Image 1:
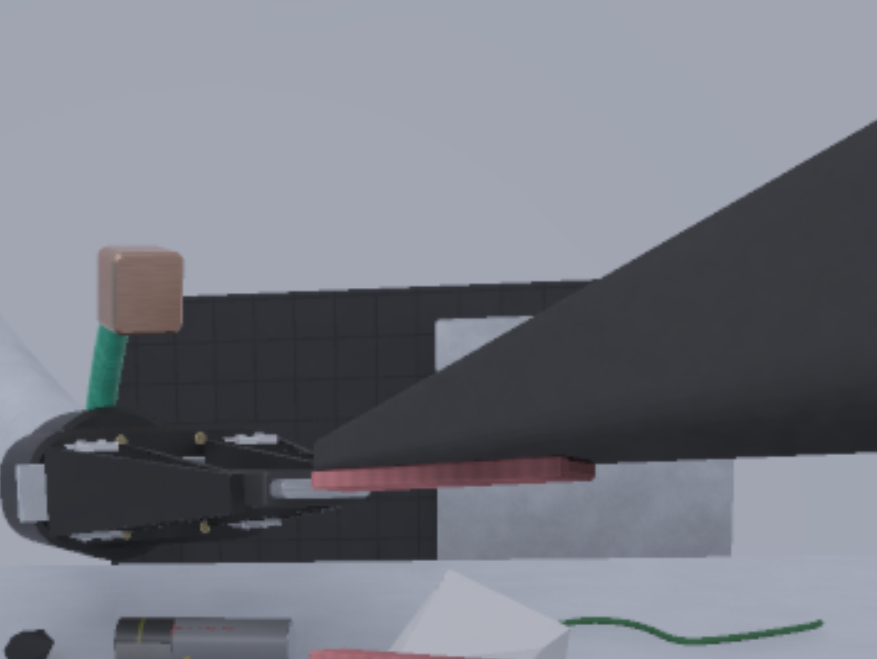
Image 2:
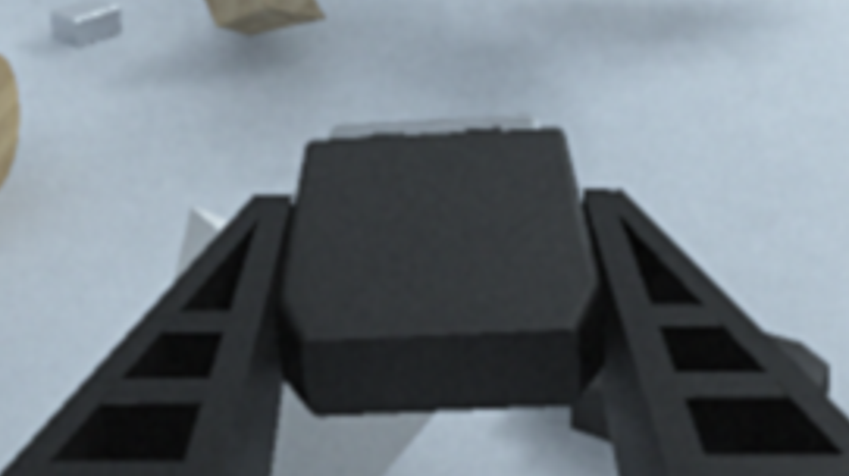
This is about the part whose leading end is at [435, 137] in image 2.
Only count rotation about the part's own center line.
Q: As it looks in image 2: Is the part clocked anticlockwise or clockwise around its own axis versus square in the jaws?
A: anticlockwise
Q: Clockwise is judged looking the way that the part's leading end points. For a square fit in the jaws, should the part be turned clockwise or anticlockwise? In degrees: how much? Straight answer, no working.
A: 2 degrees clockwise
